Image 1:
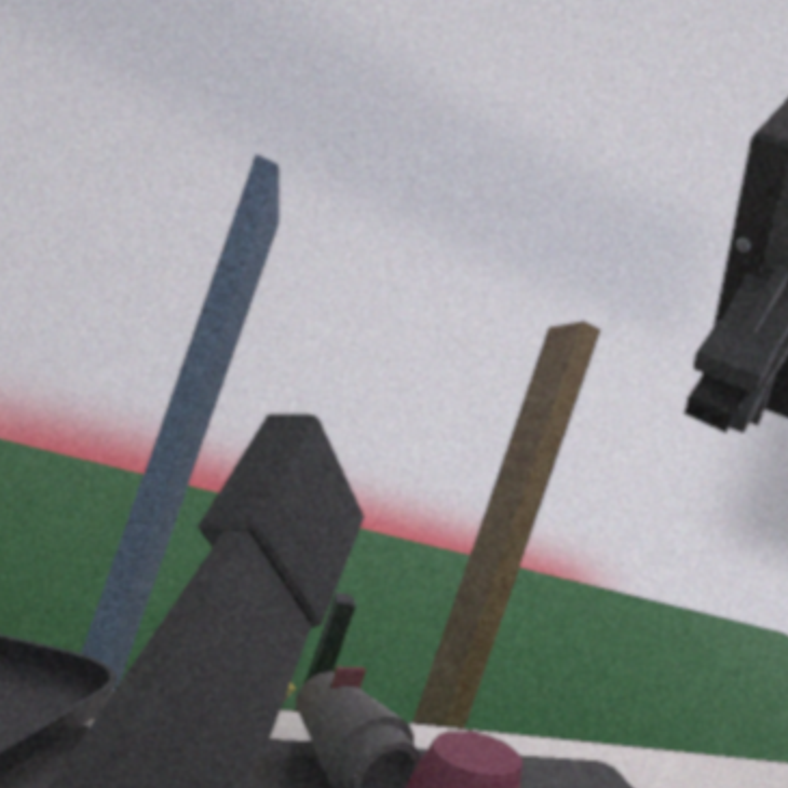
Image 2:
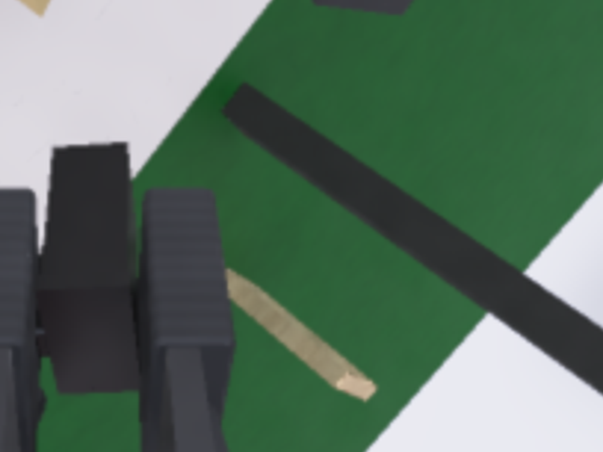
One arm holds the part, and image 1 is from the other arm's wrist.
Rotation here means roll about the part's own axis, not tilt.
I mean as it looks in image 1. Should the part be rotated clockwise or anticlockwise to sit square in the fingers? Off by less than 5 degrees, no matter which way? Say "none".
Anticlockwise
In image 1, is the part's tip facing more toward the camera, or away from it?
Toward
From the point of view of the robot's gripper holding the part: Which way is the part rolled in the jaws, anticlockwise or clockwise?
Anticlockwise
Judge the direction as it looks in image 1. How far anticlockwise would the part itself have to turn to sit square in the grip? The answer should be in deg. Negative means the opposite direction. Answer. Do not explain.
6
